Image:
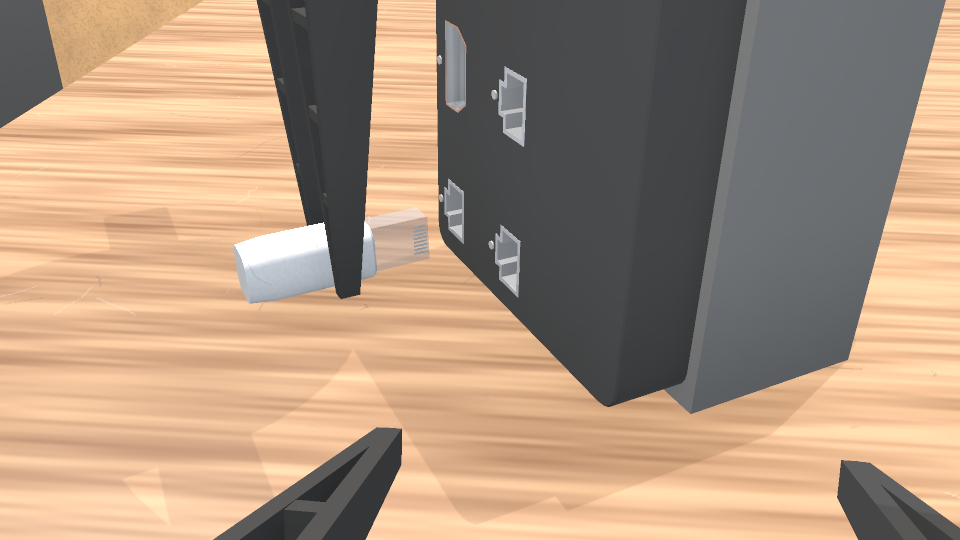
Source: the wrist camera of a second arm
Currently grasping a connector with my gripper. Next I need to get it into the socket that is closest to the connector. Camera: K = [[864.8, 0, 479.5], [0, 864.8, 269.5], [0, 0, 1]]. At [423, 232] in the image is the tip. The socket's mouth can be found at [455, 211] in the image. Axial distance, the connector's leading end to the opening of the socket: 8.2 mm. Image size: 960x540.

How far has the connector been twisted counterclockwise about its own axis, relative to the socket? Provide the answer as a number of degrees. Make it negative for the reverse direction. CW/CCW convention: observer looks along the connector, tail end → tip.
+3
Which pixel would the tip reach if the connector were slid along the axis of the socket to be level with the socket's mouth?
[453, 226]
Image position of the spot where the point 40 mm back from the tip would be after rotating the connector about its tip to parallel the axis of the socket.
[265, 266]
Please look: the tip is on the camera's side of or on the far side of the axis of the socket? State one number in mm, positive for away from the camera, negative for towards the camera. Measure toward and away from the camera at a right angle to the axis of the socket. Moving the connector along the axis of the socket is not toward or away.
+4
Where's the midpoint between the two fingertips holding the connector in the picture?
[337, 279]
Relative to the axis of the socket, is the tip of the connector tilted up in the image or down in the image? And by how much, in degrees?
up, 1°
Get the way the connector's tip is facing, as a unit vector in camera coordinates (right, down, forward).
[0.90, -0.23, 0.38]
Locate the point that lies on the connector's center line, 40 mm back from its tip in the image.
[265, 268]
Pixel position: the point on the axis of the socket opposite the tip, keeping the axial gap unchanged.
[425, 217]
